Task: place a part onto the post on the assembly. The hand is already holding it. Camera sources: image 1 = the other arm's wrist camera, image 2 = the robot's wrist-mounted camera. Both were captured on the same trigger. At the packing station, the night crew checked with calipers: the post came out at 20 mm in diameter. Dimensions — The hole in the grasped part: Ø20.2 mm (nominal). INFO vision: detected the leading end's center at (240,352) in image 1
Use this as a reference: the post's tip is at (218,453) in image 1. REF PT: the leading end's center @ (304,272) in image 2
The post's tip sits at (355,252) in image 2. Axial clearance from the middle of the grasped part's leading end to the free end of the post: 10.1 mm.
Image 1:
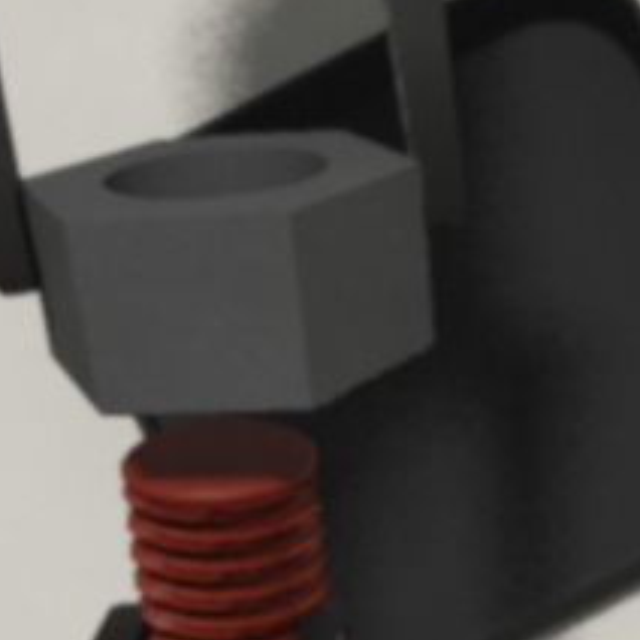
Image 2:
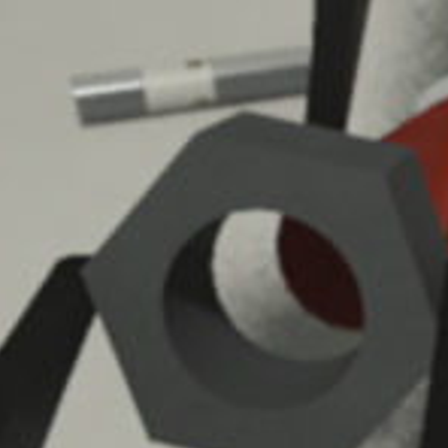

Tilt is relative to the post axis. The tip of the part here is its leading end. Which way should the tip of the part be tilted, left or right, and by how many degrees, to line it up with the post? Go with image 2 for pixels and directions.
Right, 2.3 degrees

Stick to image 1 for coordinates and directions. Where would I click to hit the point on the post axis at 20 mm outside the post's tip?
(197,251)

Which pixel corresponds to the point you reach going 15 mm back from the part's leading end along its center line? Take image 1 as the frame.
(219,194)

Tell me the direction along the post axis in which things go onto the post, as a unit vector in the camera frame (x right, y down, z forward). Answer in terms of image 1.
[0.01, 0.88, 0.48]

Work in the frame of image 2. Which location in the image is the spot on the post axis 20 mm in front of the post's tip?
(306,294)

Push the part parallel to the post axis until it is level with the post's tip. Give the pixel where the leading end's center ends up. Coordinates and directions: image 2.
(329,252)

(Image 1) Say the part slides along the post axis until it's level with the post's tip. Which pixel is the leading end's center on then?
(249,450)
